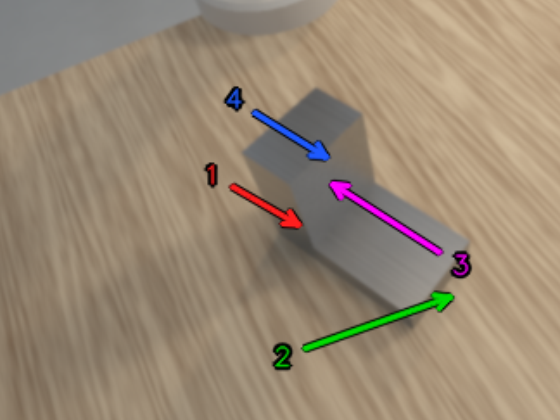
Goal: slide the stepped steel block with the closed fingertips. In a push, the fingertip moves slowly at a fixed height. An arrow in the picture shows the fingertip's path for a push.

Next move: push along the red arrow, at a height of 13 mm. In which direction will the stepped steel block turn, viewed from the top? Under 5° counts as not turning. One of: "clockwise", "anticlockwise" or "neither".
anticlockwise
